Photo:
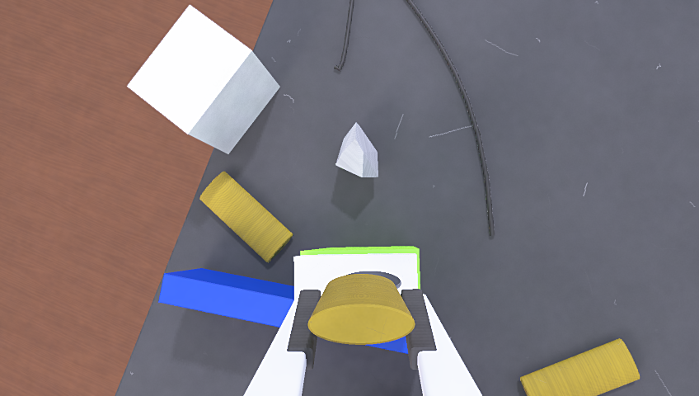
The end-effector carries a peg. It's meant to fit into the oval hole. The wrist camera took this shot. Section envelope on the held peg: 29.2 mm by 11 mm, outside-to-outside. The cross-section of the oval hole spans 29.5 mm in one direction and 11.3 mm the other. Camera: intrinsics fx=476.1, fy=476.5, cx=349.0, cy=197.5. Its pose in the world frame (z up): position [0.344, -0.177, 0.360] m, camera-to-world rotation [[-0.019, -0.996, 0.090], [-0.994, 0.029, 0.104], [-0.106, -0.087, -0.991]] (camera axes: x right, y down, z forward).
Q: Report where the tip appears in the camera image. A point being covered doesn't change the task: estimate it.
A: (360, 286)

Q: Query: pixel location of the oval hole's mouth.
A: (369, 283)

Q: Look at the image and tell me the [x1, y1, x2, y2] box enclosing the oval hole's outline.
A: [338, 270, 400, 295]

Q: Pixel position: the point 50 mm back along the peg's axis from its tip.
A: (361, 308)

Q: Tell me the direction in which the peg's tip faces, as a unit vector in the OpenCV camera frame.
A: [0.02, 0.05, 1.00]

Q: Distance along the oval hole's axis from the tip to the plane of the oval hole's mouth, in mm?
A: Hard to tell when looking along the axis: about 2 to 25 mm. A side view would settle it.

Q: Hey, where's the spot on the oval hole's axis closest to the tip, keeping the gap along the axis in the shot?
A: (366, 286)

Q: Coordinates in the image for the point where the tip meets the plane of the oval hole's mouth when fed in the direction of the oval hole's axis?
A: (363, 283)

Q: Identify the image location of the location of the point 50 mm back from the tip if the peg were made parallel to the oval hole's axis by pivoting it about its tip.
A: (348, 301)

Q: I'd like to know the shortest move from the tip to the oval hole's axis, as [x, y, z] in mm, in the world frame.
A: [-0.1, -2.5, 0.0]

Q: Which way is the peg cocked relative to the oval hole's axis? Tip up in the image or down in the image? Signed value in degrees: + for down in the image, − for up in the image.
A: -2

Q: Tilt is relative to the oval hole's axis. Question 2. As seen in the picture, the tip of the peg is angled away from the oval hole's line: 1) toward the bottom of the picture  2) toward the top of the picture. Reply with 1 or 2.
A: 2

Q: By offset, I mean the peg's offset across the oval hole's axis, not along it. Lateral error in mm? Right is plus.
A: -2.5 mm

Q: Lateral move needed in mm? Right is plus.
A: 2.5 mm

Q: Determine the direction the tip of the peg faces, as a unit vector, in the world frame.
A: [0.04, 0.08, -1.00]

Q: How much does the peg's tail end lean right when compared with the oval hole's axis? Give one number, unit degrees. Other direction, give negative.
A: 5

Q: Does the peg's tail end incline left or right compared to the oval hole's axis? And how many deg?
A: Right, 5°

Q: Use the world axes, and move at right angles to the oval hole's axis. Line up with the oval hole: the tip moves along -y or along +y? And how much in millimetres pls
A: -y, 2.5 mm
